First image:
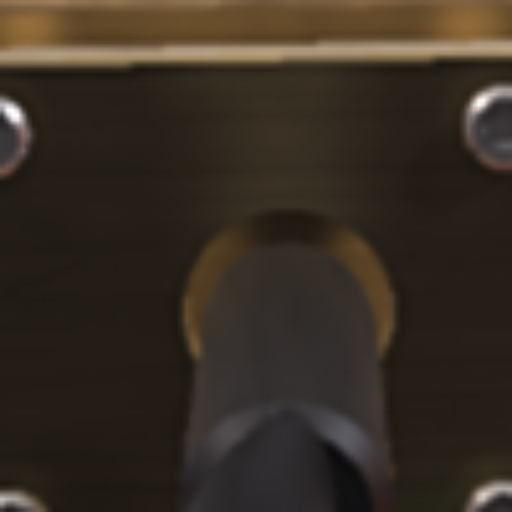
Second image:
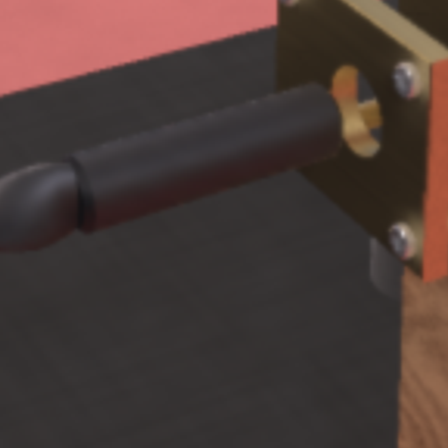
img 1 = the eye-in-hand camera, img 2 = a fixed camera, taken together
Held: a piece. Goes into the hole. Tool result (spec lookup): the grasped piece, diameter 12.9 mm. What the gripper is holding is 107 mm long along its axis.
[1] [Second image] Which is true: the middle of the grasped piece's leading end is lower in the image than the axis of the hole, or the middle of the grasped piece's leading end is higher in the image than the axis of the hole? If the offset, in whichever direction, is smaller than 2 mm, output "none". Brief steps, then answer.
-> Leading end at (328, 118), hole at (356, 111)
Gap along the axis ≈ 5.6 mm
Pushed straight in, it lands at (356, 109)
Its miss has a component of 1.7 px toward the top of the picture
Scale that way ≈ 5.91 px/mm
Offset = 1.7 / 5.91 = 0.3 mm
So: none
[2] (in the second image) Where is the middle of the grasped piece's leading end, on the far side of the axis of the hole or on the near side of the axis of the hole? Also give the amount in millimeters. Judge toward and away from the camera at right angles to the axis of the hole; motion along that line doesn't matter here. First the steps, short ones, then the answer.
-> The second image: leading end at (328, 118), hole at (356, 111)
The first image: leading end at (288, 325), hole at (288, 313)
Let g be the gap along the axis, d the offset away from the second image's camera, and s the offset downward in the second image
s ≈ -0.3 mm
In the second image it looks 4.8 mm out along the axis: 0.88 g + 0.47 d = 4.8
In the first image it looks 0.0 mm across the axis (right is positive): -0.82 d + 0.57 s = 0.0
Solving: g = 5.6 mm, d = -0.2 mm
So: 0.2 mm to the near side
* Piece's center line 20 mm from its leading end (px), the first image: (288, 393)
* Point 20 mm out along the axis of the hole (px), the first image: (289, 377)
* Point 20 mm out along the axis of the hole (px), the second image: (254, 142)
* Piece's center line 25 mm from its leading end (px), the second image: (198, 157)
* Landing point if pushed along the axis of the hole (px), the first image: (288, 308)
